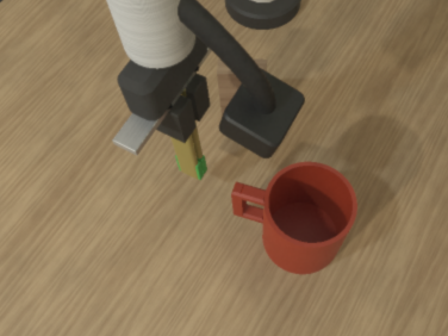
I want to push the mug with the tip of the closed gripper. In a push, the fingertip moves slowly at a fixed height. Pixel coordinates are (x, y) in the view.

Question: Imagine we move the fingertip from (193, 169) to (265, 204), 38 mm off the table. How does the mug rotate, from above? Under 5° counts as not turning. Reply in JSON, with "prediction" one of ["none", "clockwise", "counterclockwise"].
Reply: {"prediction": "none"}

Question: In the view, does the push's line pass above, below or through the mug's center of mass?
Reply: Through it

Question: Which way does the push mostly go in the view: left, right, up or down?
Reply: right
